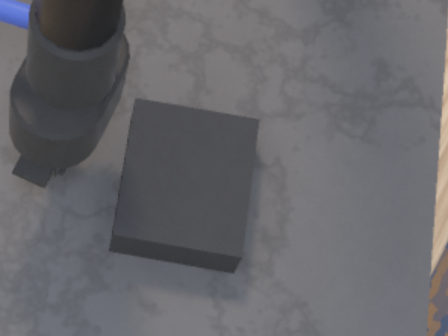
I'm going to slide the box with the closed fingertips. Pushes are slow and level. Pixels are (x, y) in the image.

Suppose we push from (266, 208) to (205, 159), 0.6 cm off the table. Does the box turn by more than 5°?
Yes
